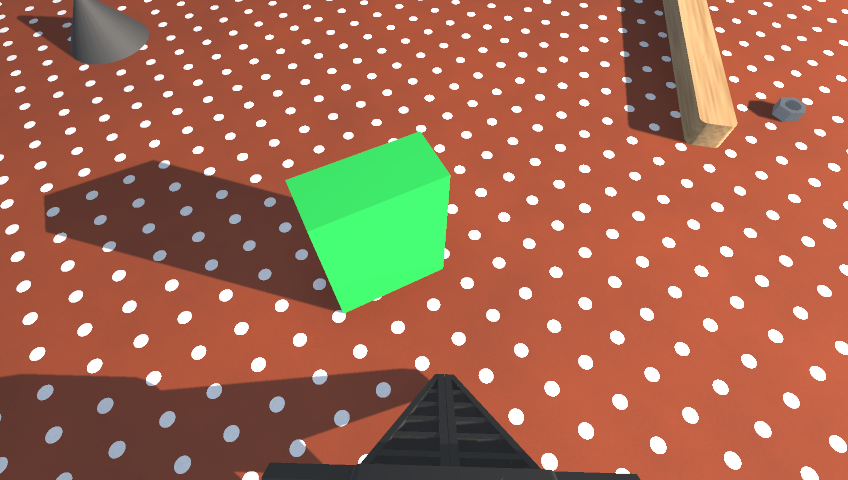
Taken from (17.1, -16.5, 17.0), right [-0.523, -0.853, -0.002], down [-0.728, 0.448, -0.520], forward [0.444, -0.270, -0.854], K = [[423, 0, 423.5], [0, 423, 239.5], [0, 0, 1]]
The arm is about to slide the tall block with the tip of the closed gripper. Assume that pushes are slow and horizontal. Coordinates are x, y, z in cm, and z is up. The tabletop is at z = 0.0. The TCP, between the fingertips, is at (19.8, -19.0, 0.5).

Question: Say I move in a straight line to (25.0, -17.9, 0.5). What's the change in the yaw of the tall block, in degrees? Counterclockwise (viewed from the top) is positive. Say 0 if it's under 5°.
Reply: -18

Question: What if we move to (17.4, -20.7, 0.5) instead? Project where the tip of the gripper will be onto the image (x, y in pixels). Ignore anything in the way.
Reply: (519, 418)
